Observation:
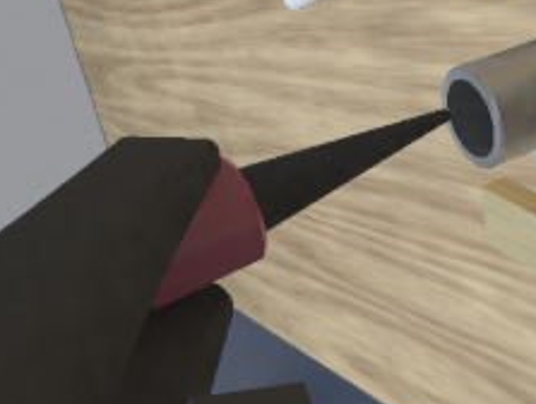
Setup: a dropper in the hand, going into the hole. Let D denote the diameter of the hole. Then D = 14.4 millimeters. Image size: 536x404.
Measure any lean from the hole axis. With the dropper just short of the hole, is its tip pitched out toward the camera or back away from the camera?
Out toward the camera
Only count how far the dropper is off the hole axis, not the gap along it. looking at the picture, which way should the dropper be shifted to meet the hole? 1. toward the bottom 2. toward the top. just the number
1
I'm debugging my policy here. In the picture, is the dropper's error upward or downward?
Upward
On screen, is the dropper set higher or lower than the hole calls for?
higher
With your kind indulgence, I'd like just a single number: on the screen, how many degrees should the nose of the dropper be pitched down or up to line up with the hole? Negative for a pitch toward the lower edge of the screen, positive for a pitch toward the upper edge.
-3°
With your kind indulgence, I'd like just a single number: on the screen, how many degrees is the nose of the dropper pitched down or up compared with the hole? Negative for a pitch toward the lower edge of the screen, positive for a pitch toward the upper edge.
+3°
